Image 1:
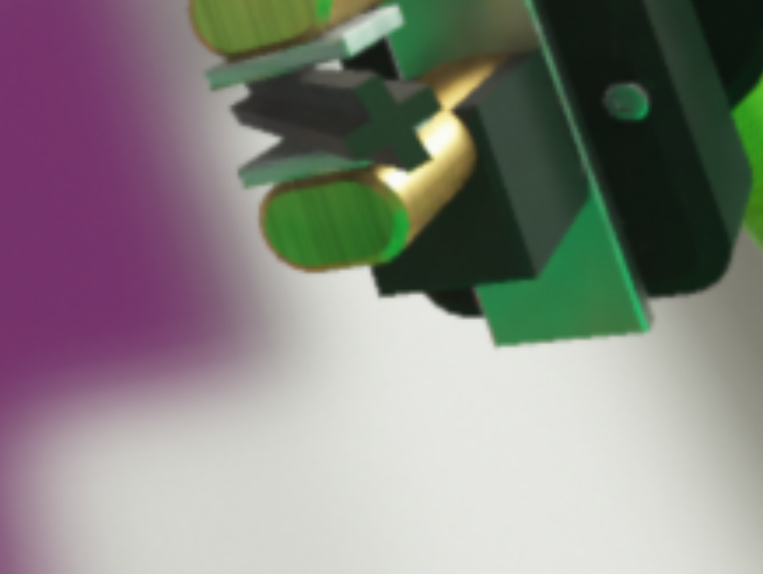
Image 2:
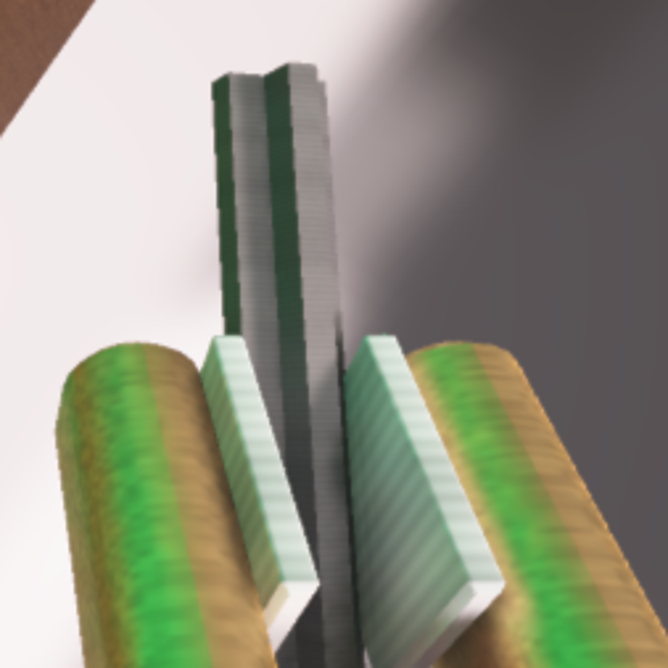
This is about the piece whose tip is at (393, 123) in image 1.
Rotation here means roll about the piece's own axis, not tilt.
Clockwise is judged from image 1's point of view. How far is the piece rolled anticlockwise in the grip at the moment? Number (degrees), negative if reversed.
14
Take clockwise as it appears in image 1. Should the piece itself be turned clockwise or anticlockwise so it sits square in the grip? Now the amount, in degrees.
clockwise, 14 degrees
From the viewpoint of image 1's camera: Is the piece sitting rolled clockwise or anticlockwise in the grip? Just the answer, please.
anticlockwise
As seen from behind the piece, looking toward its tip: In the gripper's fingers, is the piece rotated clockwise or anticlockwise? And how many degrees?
clockwise, 14 degrees
